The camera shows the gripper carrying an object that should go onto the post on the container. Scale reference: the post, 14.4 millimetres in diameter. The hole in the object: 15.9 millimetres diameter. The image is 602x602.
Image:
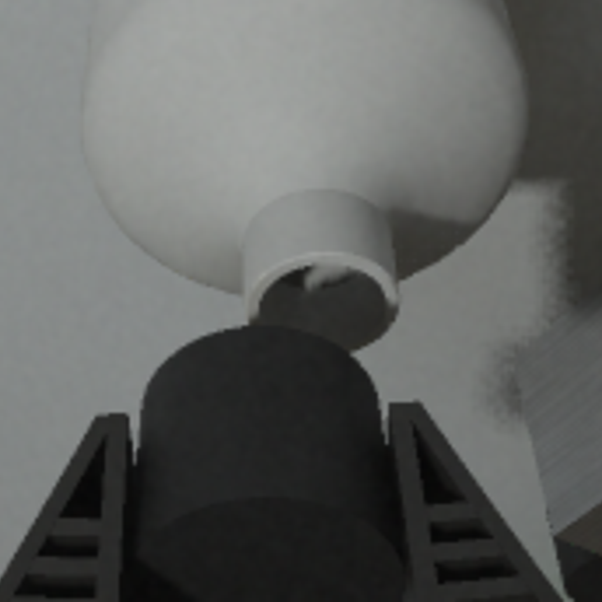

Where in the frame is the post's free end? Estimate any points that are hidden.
x=322, y=308
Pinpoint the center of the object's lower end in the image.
x=260, y=415
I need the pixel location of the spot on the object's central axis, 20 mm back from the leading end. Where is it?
x=265, y=572
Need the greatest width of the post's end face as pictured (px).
156 px
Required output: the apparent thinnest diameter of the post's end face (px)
106 px
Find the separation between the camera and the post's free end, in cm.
14.2 cm
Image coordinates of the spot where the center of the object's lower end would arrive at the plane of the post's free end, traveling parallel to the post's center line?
x=256, y=310
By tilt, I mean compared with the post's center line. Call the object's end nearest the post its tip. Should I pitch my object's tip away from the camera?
No.
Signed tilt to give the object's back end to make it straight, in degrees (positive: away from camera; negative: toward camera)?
+10°
